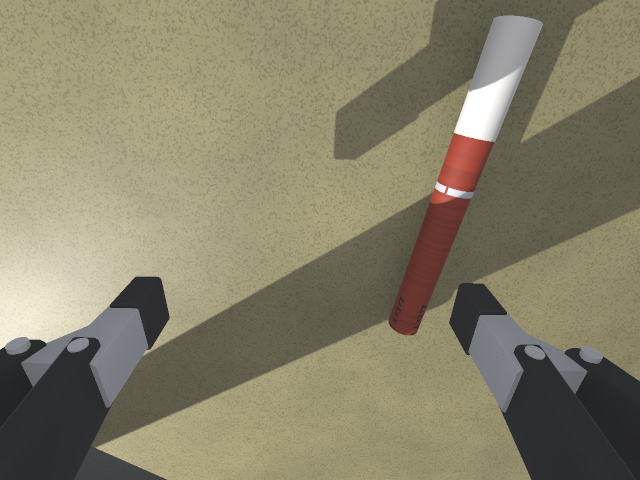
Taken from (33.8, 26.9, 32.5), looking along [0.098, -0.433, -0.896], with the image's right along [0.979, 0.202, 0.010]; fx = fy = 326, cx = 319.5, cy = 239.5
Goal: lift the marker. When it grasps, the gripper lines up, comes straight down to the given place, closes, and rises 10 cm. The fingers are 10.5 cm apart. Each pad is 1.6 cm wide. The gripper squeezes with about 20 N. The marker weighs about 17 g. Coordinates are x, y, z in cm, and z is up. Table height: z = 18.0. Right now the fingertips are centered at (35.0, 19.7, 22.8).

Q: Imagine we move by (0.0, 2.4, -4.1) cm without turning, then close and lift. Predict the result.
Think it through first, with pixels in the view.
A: Open fingertips: (203, 199) and (438, 205)
Their height above the table: 0.8 cm
Way in: a finger hits the marker at (446, 231).
Answer: A finger hits the marker on the way in.
